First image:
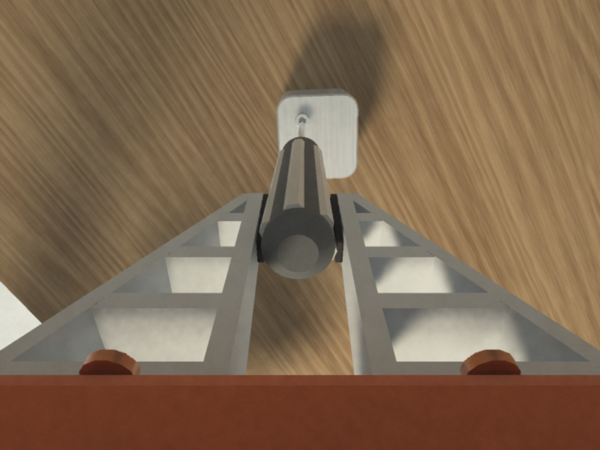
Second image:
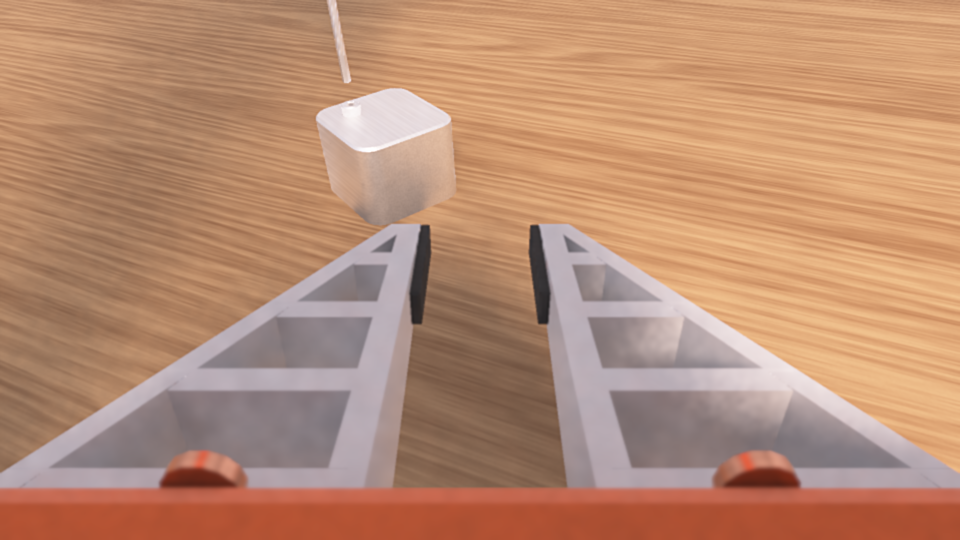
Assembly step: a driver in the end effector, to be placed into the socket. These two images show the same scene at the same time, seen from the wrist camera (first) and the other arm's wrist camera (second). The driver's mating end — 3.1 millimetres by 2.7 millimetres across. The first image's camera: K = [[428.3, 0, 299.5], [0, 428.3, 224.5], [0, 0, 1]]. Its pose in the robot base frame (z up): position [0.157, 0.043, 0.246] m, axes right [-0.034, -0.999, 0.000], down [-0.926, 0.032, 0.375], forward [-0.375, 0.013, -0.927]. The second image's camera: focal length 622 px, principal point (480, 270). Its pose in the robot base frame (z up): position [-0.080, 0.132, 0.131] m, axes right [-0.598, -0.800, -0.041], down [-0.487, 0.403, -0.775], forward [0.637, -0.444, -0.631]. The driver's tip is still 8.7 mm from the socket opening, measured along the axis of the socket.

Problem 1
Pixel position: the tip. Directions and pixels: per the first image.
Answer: (302, 124)
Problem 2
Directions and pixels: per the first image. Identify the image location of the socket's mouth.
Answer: (302, 120)
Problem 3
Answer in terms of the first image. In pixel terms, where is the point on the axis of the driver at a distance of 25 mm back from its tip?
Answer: (301, 134)
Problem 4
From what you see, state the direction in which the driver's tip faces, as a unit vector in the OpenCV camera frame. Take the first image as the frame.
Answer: [0.01, -0.38, 0.93]
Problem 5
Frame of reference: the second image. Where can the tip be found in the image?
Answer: (346, 81)
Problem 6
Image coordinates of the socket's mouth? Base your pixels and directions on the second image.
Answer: (350, 103)
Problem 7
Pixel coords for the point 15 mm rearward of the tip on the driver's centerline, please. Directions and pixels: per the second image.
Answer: (338, 40)
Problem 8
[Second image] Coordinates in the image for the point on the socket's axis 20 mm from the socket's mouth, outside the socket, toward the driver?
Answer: (340, 50)
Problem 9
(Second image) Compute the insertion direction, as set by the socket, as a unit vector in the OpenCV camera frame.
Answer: [0.04, 0.77, 0.63]
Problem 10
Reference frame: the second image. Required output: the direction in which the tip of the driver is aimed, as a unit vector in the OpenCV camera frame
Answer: [0.05, 0.77, 0.64]
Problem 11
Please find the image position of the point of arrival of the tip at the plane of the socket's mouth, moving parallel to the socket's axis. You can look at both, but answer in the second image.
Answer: (351, 104)
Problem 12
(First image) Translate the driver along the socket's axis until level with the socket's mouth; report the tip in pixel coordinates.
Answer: (302, 122)
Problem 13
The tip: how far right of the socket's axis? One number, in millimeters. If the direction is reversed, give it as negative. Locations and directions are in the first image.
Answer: 0.0
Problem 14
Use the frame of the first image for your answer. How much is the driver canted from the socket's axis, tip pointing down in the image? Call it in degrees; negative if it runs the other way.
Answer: 0
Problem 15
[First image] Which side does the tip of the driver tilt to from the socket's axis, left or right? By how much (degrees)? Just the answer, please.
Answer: 1 deg right
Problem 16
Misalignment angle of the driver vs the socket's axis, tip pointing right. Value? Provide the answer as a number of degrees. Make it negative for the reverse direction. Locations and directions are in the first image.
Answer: 1
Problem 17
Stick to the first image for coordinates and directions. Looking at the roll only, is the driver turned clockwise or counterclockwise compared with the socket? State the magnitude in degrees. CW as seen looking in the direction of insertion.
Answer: Can't tell exactly from this view: probably between 14 deg clockwise and 22 deg counterclockwise. I'd look again from closer, or from another side.
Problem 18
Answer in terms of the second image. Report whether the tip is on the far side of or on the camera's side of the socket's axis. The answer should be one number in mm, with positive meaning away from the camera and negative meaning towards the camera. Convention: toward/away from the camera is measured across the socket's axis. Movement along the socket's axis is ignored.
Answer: -0.5
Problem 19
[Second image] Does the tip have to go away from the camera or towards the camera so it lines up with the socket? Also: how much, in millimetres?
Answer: 0.5 mm away
